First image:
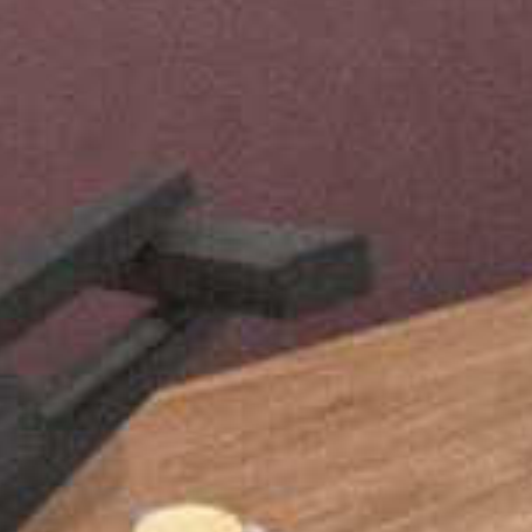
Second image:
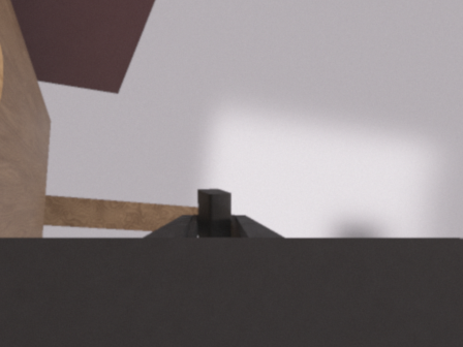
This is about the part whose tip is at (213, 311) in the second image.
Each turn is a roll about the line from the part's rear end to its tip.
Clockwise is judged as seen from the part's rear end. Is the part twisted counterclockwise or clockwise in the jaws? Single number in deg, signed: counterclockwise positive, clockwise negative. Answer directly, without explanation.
17.7
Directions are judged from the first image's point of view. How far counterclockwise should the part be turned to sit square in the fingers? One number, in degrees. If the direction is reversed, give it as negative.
17.7
